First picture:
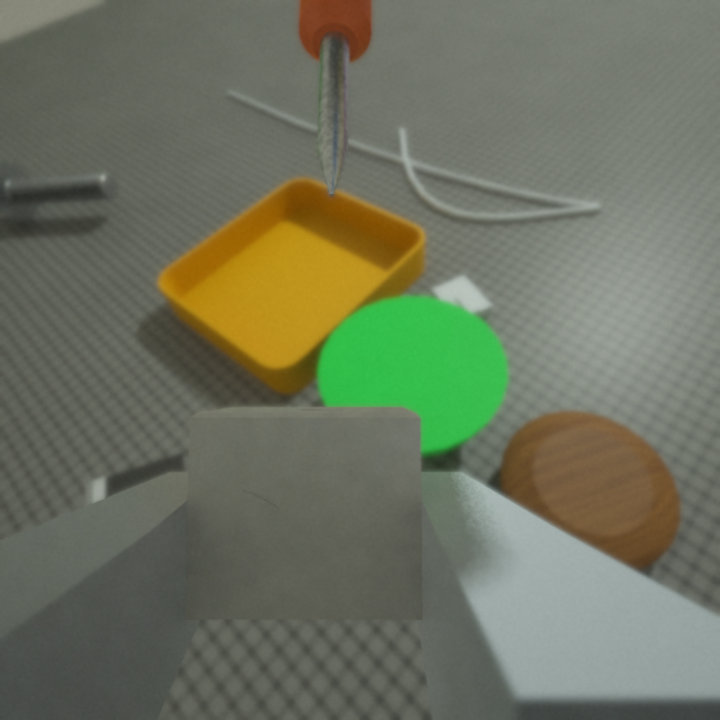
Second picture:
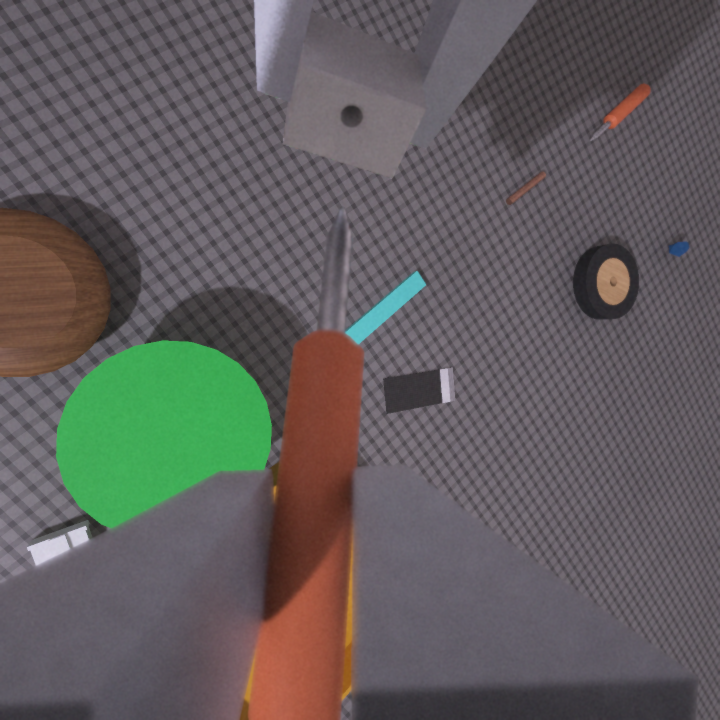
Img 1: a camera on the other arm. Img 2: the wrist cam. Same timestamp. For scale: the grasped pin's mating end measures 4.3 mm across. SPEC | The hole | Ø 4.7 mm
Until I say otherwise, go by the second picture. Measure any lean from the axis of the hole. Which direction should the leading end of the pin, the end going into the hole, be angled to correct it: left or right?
left

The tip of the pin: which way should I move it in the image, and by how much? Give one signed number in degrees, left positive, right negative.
4°

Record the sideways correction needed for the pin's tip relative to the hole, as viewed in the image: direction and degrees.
Left, 4°

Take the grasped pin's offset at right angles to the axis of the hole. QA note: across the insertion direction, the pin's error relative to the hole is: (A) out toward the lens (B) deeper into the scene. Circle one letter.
A

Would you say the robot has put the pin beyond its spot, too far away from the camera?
No

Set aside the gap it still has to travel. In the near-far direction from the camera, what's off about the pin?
It's too near the camera.

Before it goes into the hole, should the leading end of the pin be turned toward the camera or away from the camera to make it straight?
away

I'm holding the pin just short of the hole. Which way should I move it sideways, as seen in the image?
Right.

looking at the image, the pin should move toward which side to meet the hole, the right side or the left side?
the right side
